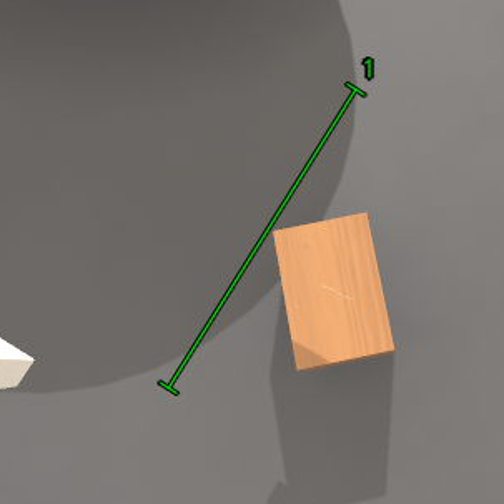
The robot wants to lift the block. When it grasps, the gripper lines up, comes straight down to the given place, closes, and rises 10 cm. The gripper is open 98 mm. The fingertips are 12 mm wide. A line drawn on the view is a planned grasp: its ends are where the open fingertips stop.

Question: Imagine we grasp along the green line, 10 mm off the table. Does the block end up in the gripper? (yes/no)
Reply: no
